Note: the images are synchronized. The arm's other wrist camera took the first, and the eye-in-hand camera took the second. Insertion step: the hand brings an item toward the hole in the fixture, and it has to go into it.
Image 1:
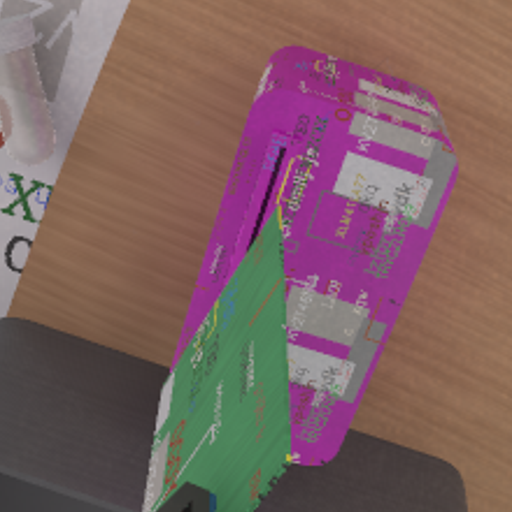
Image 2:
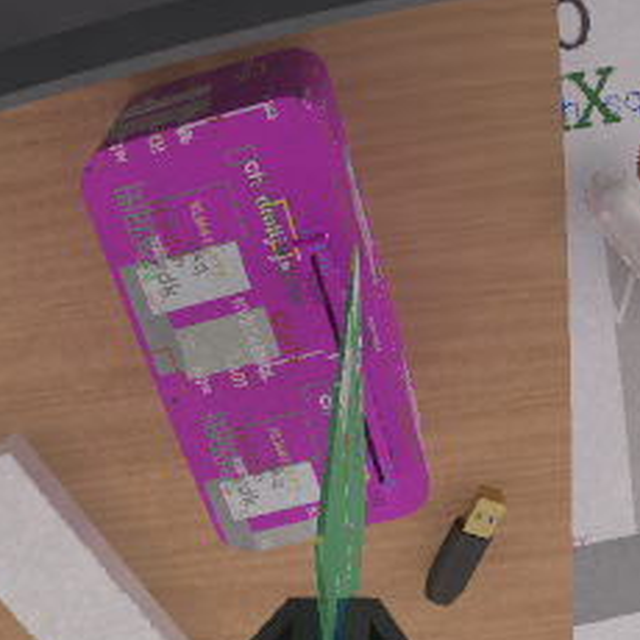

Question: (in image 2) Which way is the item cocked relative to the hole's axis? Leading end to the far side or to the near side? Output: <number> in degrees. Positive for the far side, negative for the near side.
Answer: -1
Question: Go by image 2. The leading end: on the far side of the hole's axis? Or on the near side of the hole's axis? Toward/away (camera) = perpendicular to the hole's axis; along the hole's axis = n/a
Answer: Near side
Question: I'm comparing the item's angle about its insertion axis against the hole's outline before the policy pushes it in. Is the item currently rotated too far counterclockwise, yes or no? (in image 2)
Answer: No.
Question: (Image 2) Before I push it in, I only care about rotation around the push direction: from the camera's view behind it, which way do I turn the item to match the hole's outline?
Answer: Counterclockwise
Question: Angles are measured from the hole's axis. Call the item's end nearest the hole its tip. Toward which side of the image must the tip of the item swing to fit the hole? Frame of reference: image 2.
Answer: Left
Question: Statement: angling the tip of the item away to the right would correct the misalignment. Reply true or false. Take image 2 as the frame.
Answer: false
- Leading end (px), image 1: (218, 300)
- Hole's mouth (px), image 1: (248, 252)
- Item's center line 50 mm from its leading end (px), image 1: (206, 436)
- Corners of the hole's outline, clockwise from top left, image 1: (279, 151), (284, 153), (221, 343), (216, 341)
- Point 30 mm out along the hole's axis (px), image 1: (234, 313)
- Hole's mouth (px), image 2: (349, 375)
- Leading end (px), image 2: (360, 374)
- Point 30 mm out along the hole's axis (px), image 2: (353, 454)
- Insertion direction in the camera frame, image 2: [-0.08, -0.52, 0.85]
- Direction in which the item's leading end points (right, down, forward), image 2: [0.00, -0.54, 0.84]
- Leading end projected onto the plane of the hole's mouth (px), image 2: (357, 341)
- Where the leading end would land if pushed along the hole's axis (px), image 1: (226, 273)
